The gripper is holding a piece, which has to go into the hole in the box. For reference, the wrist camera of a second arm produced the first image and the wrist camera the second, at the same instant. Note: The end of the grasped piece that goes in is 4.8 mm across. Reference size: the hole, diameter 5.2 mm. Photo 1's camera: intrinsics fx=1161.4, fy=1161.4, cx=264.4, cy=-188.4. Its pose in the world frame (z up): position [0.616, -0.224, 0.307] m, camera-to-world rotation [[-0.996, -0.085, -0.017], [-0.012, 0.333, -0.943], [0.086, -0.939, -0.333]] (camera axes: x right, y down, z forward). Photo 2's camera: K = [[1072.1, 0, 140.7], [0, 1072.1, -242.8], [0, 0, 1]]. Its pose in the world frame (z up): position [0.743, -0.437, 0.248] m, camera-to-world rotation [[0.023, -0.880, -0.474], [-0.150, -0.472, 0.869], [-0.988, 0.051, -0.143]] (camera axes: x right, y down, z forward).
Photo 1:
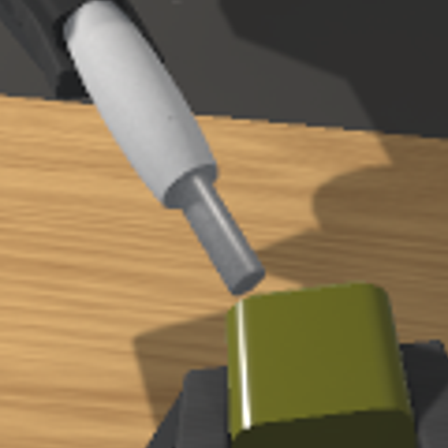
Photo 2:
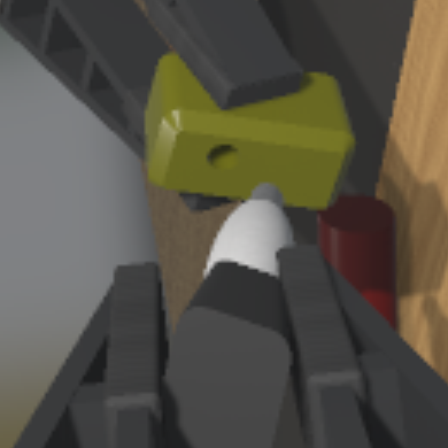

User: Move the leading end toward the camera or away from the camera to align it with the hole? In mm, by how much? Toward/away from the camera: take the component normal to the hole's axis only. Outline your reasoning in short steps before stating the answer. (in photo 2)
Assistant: Photo 2: leading end at [267, 199], hole at [223, 157]
Photo 1: leading end at [248, 283], hole at [293, 345]
Let g be the gap along the axis, d the offset away from photo 2's camera, and s the offset to the right in photo 2
s ≈ 5.5 mm
In photo 2 it looks 6.6 mm out along the axis: 0.7 g + 0.72 d - 0.02 s = 6.6
In photo 1 it looks 7.1 mm out along the axis: 0.78 g - 0.21 d - 0.59 s = 7.1
Solving: g = 12.5 mm, d = -2.8 mm
So: Away, 2.8 mm
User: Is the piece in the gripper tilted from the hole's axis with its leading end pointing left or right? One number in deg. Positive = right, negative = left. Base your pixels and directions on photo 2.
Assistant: 8
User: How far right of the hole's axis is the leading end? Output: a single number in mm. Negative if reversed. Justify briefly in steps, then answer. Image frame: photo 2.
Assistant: Leading end at [267, 199], hole at [223, 157]
Gap along the axis ≈ 12.4 mm
Pushed straight in, it lands at [256, 138]
Its miss has a component of 34.8 px right
Scale that way ≈ 6.33 px/mm
Offset = 34.8 / 6.33 = 5.5 mm
So: 5.5
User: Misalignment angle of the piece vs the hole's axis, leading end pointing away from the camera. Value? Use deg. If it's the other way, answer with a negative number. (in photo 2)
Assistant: 31
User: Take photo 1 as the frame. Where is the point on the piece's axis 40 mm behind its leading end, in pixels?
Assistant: [100, 37]
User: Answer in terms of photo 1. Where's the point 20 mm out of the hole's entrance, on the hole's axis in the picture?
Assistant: [279, 203]
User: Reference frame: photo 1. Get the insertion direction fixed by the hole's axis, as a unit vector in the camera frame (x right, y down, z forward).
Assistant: [0.06, 0.45, -0.89]
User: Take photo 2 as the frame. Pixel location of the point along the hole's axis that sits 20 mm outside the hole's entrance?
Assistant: [238, 261]
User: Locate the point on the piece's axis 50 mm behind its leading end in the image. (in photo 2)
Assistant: [233, 343]
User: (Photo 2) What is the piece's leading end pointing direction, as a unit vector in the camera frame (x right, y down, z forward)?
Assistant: [0.18, 0.11, 0.98]
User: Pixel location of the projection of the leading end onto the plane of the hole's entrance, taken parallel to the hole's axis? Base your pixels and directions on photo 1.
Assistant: [254, 377]
